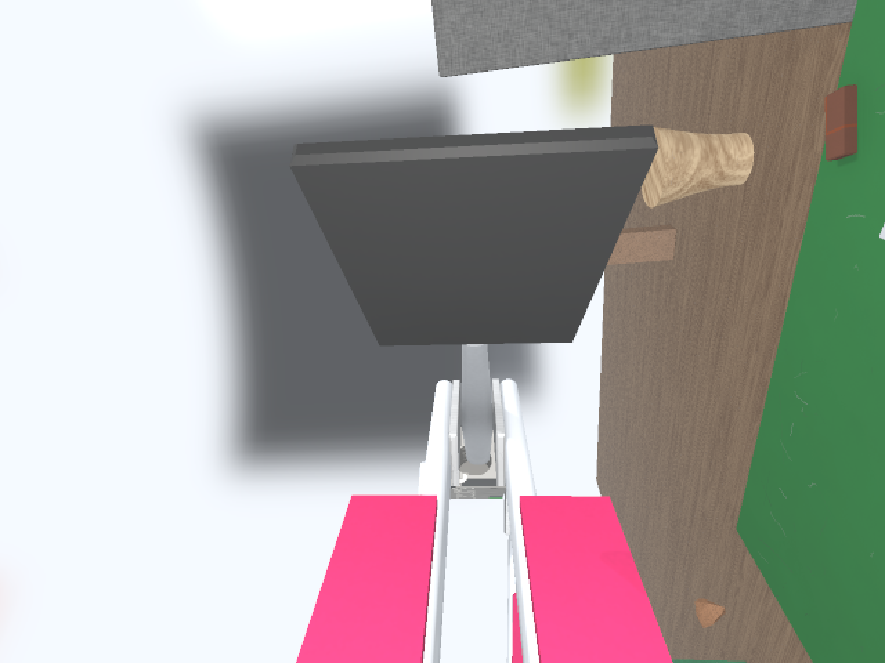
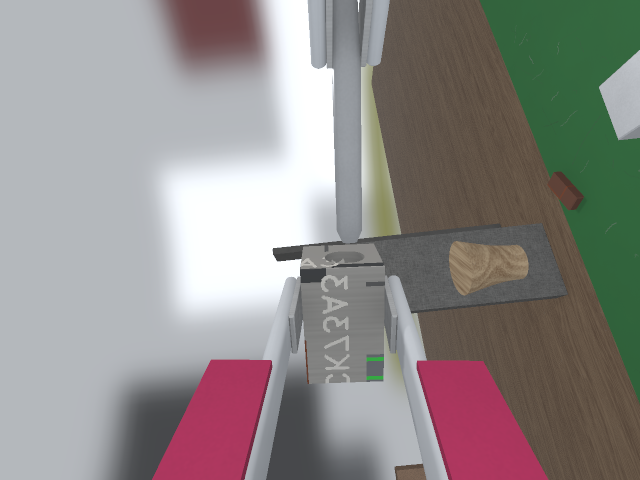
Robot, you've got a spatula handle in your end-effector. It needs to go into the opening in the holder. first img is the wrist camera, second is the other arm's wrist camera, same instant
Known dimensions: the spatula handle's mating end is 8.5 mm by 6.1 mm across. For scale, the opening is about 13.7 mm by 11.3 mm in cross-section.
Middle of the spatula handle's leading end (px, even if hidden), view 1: [478, 457]
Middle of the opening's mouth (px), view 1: [473, 459]
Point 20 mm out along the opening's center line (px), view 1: [472, 449]
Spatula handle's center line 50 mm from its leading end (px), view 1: [477, 425]
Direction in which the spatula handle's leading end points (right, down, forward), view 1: [0.08, 0.43, 0.90]
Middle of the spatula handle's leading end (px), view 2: [349, 241]
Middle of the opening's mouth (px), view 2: [344, 256]
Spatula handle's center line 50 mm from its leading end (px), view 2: [346, 81]
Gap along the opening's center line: 6 mm
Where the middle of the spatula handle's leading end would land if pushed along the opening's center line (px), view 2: [349, 256]
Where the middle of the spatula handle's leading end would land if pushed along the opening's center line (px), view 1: [478, 460]
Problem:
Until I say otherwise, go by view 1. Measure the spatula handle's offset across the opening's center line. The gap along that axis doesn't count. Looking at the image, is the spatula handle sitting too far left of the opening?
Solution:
No
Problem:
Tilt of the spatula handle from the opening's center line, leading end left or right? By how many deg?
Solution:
0.0°
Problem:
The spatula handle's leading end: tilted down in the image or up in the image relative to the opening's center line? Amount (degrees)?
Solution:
Up, 0.1°
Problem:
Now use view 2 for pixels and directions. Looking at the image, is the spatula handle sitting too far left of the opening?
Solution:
No
